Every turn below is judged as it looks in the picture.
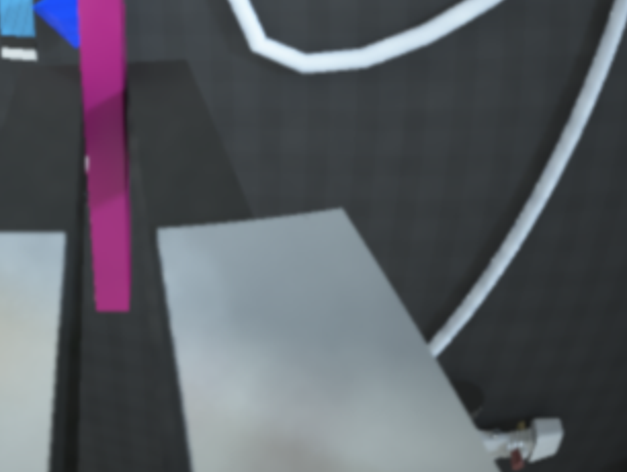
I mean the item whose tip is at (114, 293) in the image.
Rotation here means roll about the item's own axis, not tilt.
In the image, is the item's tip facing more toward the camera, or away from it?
Away
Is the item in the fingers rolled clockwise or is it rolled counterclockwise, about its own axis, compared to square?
Clockwise
